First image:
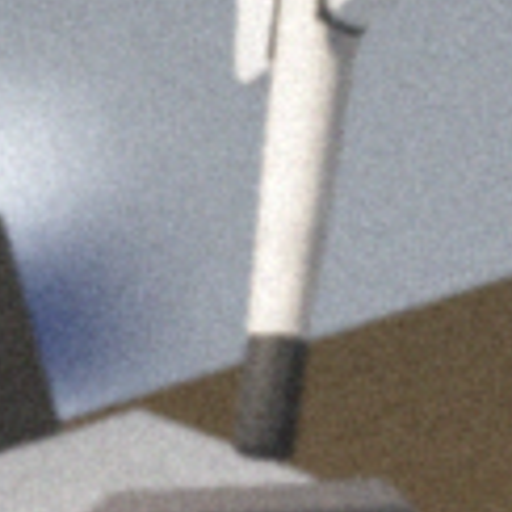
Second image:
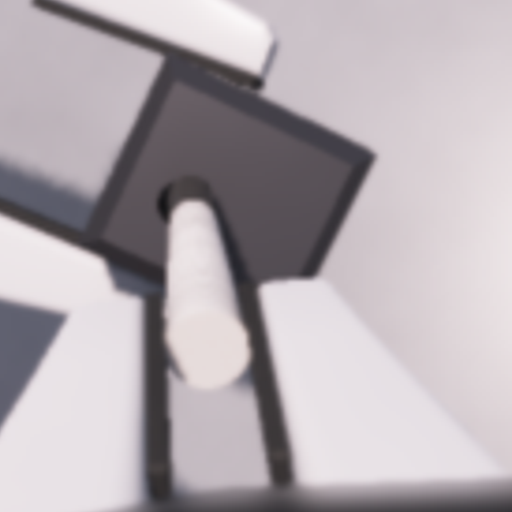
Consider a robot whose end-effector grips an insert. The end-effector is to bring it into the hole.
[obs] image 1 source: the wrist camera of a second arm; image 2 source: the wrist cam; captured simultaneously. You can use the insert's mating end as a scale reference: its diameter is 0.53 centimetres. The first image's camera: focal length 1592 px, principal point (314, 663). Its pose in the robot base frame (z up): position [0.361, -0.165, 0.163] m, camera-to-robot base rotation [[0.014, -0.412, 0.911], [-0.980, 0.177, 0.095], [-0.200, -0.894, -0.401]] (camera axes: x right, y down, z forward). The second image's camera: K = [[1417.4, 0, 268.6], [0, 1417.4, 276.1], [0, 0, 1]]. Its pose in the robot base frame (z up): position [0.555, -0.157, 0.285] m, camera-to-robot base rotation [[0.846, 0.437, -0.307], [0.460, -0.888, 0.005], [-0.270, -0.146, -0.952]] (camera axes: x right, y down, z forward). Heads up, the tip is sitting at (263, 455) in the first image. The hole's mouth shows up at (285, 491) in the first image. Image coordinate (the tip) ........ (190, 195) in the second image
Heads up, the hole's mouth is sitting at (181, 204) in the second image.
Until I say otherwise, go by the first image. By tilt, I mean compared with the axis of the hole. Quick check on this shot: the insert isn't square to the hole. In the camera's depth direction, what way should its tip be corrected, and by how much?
Away from the camera, 7°

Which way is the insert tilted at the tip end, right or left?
Left

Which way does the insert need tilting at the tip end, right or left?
Right

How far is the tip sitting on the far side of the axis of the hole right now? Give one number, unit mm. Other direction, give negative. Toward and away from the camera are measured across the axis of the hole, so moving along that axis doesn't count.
+0.6
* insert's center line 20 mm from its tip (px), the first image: (293, 227)
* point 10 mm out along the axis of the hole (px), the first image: (281, 371)
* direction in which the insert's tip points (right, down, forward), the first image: [-0.12, 0.99, -0.12]
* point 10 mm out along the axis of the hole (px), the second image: (179, 214)
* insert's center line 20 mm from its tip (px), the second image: (196, 253)
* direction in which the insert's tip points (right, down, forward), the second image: [-0.08, -0.36, 0.93]
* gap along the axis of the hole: 3.2 mm
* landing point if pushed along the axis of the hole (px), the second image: (191, 192)
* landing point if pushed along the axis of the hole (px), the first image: (265, 493)

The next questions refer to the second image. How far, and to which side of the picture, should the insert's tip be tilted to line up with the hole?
3° to the right
